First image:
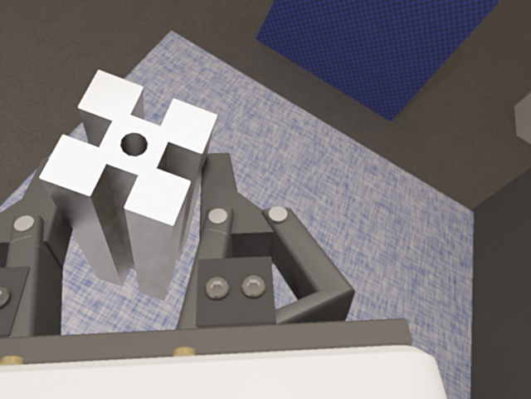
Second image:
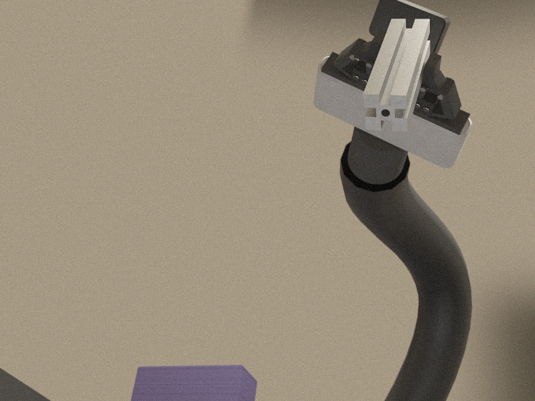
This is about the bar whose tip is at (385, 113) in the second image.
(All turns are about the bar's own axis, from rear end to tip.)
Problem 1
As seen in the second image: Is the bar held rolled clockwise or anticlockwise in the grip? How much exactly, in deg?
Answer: 20° anticlockwise
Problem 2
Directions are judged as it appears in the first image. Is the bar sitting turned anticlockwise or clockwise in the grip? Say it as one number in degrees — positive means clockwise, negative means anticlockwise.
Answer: 20
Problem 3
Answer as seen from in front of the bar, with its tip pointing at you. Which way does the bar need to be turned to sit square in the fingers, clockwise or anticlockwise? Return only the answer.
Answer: clockwise
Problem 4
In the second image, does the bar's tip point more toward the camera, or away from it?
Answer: toward
